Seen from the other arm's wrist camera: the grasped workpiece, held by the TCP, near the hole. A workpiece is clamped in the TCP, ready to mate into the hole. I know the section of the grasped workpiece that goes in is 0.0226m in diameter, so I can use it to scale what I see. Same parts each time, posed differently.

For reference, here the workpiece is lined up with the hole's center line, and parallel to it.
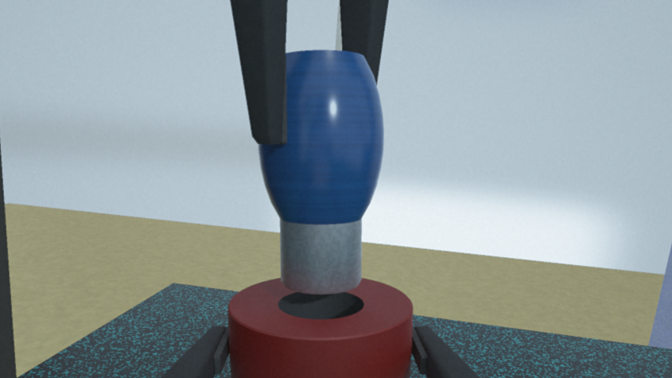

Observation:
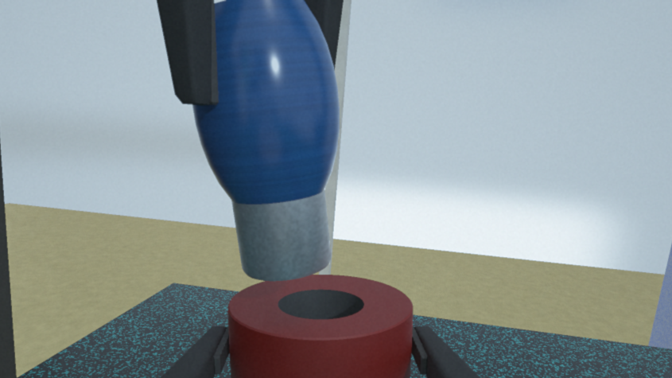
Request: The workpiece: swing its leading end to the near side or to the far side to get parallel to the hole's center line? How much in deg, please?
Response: 4° to the near side
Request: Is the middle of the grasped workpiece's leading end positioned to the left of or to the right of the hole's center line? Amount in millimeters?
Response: 8.9 mm left
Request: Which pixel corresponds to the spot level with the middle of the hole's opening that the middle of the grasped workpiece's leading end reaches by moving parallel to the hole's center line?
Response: (288, 319)
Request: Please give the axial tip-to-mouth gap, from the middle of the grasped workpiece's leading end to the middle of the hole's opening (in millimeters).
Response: 14.5

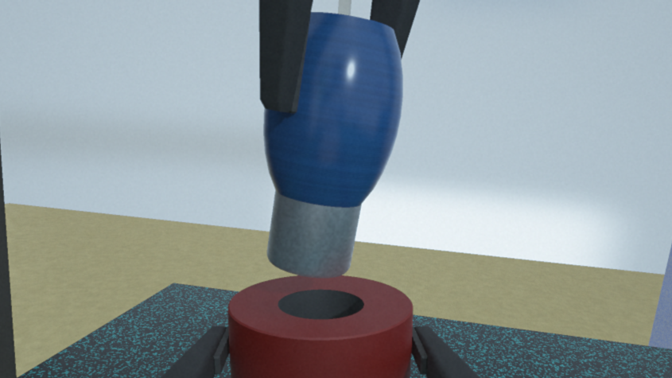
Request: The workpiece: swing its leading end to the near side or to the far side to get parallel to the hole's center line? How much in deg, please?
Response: 5° to the near side
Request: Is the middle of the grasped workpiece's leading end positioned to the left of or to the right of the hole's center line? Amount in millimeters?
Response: 3.5 mm left
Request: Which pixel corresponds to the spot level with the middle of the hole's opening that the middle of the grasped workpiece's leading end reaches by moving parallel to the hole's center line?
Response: (308, 309)
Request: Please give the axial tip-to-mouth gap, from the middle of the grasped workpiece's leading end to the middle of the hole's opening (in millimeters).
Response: 13.3

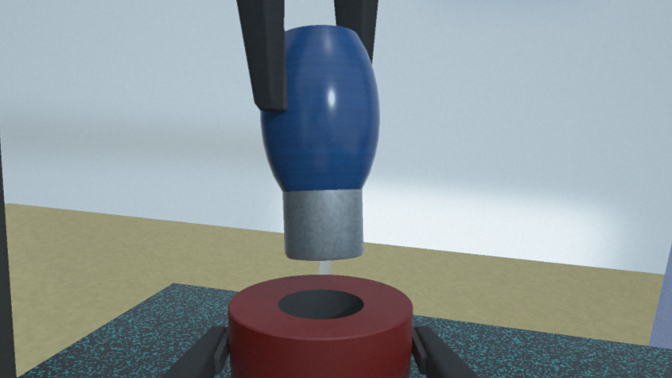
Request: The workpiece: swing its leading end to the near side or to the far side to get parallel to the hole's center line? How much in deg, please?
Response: 6° to the far side
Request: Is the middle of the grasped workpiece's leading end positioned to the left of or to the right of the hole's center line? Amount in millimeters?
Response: 1.0 mm right
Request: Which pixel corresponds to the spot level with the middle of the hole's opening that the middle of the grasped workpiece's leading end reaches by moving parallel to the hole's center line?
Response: (324, 299)
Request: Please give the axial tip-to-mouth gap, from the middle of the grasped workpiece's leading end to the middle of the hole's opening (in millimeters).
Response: 13.2

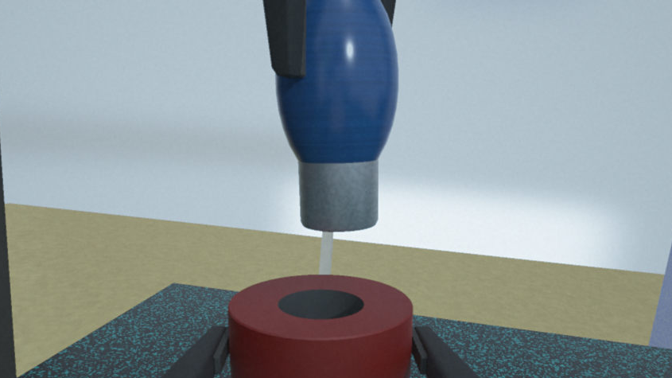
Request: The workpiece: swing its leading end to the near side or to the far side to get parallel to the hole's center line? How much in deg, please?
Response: 3° to the near side
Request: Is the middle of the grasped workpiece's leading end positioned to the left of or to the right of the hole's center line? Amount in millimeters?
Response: 5.2 mm right
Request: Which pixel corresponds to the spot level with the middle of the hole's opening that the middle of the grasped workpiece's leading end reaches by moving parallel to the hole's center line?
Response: (338, 294)
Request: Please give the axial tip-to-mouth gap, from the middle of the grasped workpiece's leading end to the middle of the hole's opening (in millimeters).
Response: 21.6

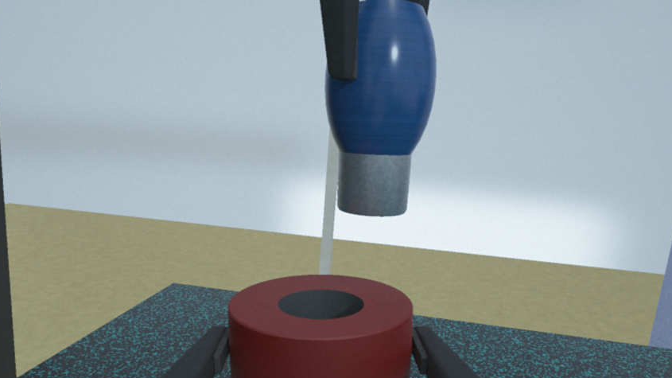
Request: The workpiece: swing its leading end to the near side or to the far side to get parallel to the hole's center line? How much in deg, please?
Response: 2° to the near side
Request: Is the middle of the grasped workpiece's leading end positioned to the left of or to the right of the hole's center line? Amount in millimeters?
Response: 14.9 mm right
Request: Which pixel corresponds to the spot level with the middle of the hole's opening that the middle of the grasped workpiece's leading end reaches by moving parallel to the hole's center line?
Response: (370, 279)
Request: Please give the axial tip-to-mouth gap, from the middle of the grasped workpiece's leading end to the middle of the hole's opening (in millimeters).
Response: 23.3

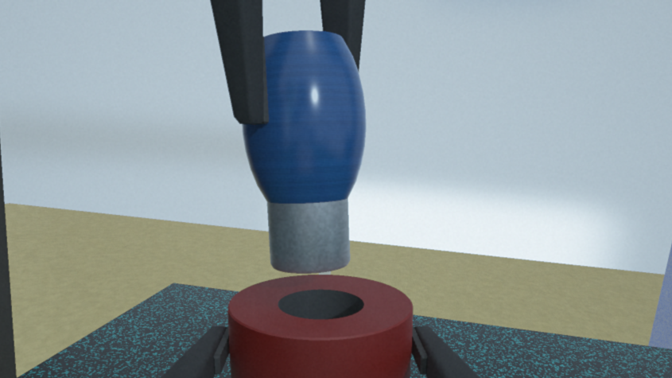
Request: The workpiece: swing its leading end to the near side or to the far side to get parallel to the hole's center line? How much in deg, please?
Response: 2° to the far side
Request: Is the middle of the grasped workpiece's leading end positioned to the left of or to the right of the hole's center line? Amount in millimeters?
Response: 2.9 mm left
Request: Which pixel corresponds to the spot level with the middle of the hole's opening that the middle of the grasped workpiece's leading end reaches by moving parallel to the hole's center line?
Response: (310, 301)
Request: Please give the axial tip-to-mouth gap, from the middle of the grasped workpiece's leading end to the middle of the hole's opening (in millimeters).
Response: 11.0

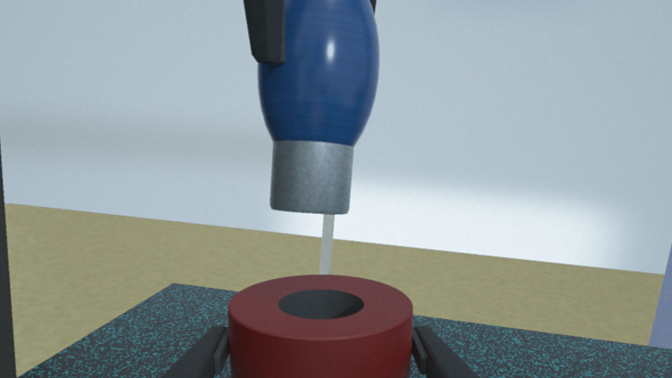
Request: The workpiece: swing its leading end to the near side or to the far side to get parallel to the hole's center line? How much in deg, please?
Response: 6° to the far side
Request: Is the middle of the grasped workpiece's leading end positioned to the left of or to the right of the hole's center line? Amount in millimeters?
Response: 3.2 mm left
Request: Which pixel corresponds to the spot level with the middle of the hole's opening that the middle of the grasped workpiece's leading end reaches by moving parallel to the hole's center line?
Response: (309, 298)
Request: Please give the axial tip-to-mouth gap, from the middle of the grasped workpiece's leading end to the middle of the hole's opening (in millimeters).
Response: 25.7
